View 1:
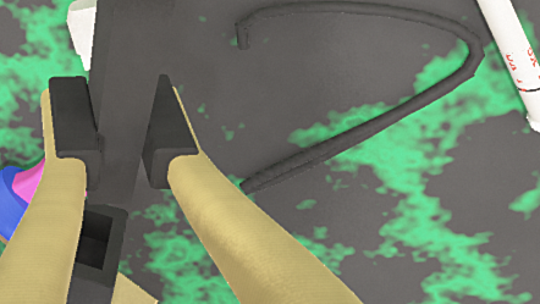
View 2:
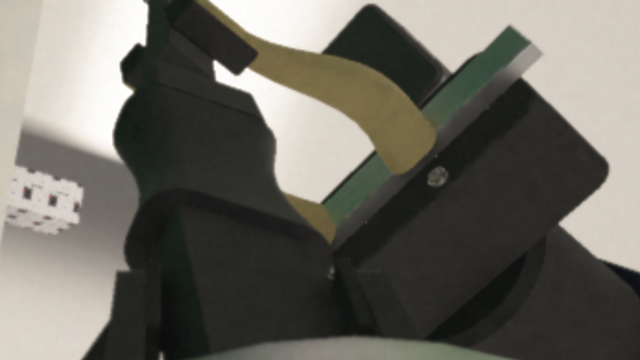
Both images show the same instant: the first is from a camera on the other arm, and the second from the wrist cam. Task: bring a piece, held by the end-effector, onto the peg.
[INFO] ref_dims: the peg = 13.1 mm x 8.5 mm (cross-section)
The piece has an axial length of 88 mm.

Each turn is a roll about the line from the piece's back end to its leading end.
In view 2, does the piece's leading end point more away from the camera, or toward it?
away

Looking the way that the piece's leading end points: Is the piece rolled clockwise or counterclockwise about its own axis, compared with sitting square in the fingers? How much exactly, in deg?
clockwise, 21°

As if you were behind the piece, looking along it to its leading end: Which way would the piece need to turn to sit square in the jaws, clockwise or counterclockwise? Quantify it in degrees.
counterclockwise, 21°
